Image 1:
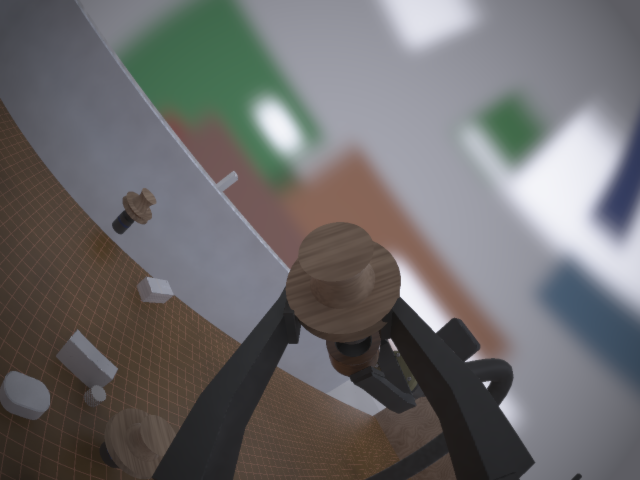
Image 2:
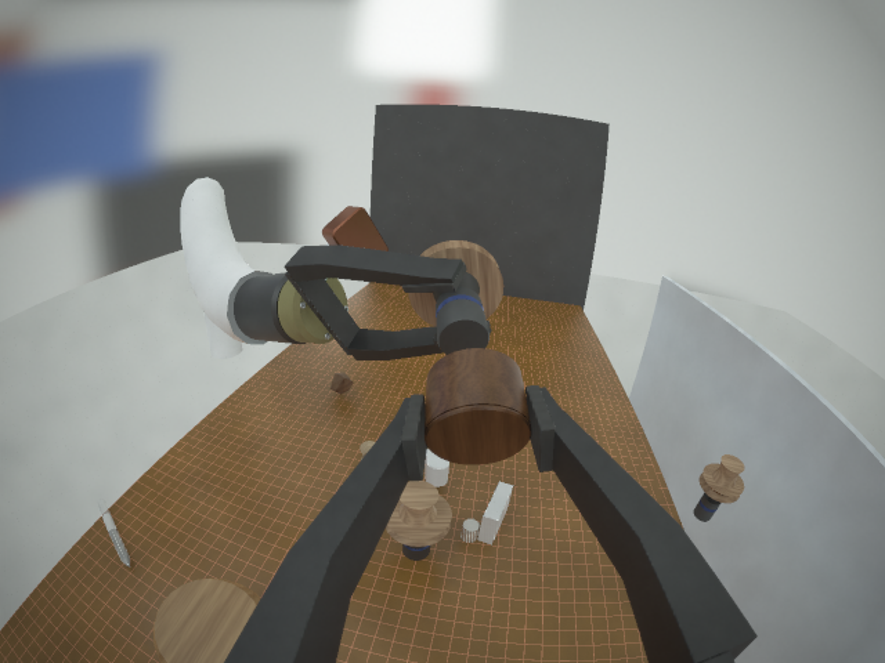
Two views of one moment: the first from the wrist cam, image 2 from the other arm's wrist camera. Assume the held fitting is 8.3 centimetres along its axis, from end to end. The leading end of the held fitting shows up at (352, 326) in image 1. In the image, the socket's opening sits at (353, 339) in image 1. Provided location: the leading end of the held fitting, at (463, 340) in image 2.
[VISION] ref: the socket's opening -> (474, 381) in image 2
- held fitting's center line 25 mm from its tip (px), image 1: (349, 310)
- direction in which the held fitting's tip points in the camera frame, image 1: [0.19, 0.66, 0.73]
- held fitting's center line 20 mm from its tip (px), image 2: (460, 317)
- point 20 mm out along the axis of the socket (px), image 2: (471, 350)
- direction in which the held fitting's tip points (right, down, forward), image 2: [0.05, 0.59, -0.80]
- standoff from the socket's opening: 28.4 mm
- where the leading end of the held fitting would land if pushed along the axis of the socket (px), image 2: (466, 383)
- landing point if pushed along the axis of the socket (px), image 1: (353, 344)
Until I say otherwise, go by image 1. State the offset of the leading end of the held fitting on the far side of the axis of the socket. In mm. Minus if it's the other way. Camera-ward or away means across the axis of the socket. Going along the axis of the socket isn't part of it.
-3.7
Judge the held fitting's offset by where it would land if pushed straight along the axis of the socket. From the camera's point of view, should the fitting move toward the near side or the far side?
Toward the far side.
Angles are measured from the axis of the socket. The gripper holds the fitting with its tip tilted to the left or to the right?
The tip is tilted to the right.
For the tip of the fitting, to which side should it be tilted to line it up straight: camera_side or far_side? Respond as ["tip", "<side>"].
["tip", "camera_side"]
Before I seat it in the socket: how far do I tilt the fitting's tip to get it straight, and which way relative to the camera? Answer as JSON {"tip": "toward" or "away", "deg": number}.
{"tip": "toward", "deg": 4.4}
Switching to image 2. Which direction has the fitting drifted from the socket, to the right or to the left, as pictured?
It has drifted to the left.
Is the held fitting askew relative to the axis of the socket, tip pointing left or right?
right
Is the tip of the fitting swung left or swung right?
It's swung right.
